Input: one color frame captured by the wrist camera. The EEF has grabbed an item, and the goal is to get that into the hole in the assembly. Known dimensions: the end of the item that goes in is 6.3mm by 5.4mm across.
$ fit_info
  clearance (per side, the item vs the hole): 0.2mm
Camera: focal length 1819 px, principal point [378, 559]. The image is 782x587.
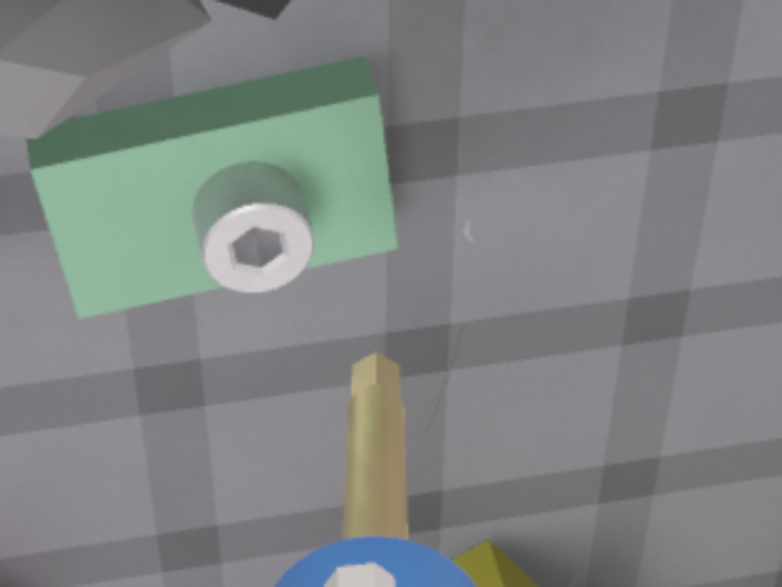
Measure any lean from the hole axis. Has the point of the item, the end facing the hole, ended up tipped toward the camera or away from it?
Away from it
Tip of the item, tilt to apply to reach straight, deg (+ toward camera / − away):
25°
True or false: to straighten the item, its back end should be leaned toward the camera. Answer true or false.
false
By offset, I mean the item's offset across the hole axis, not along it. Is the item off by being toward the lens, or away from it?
Away from the lens, 2.5 mm.
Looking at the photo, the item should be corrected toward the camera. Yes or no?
Yes
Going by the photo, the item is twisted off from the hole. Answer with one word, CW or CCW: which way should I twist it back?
CCW
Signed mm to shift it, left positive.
9.6 mm
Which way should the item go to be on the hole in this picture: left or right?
left
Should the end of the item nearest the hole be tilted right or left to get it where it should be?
left
